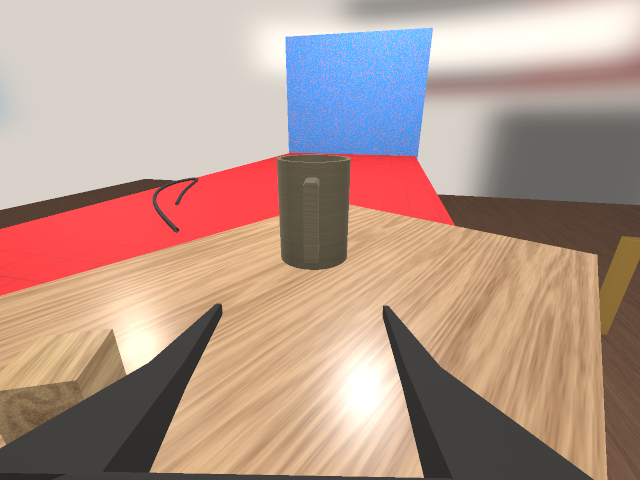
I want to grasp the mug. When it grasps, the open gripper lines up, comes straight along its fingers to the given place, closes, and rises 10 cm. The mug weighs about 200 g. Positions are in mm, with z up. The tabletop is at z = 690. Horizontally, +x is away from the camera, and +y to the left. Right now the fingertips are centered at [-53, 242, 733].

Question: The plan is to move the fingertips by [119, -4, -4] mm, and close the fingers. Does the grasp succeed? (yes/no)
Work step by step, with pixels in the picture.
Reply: Open fingertips: [270, 232] and [360, 233]
Their height above the table: 40 mm
Way in: clear.
The fingers overlap it by 20 mm from their tips.
Width at the pads: 11 mm
Once gripped, the pads press on it head-on.
Weight: about 200 g
Center of mass: [313, 216]
The pads can hold that.
Answer: yes
